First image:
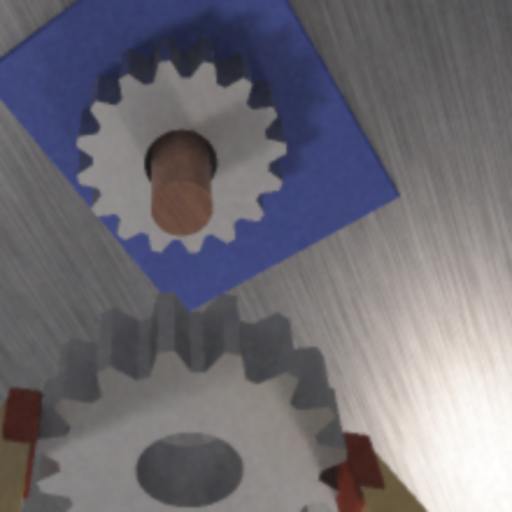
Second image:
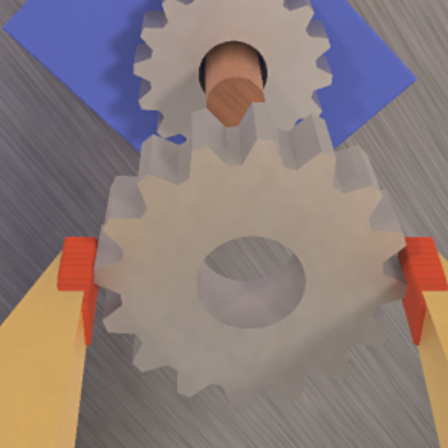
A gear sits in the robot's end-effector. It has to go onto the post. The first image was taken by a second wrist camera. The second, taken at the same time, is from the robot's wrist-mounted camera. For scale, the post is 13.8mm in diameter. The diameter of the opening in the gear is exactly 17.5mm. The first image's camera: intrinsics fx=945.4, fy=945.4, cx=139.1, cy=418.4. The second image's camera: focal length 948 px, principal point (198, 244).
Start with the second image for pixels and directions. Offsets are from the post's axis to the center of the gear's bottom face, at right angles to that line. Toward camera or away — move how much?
1 mm away from the camera.
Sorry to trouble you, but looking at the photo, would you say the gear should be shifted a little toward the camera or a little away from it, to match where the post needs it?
away
